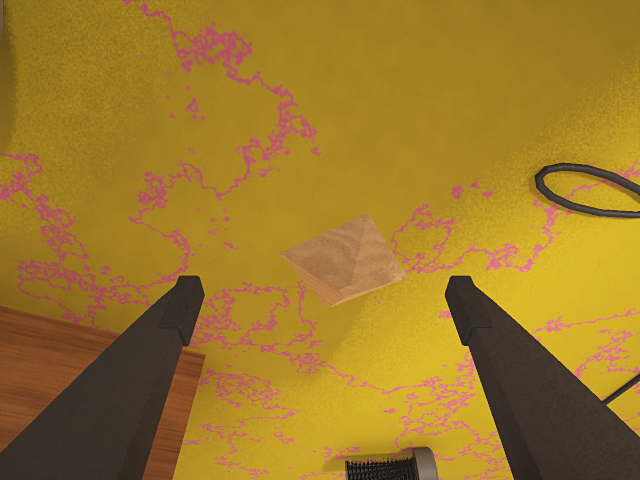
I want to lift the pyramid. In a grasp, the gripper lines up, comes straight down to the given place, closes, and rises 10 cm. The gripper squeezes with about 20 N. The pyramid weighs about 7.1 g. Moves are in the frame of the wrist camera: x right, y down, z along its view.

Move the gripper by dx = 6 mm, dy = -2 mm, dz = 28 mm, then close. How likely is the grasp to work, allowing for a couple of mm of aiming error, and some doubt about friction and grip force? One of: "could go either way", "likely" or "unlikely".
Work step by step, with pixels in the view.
Open fingertips: [237, 272] and [438, 272]
Their height above the table: 10 mm
Way in: clear.
The fingers overlap it by 6 mm from their tips.
They meet a corner or a slope.
That's too steep for friction to hold.
Answer: unlikely

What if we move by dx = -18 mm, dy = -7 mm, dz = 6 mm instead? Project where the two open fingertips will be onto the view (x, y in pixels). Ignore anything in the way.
[159, 264] and [392, 264]

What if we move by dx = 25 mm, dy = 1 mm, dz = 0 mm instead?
[273, 287] and [517, 286]
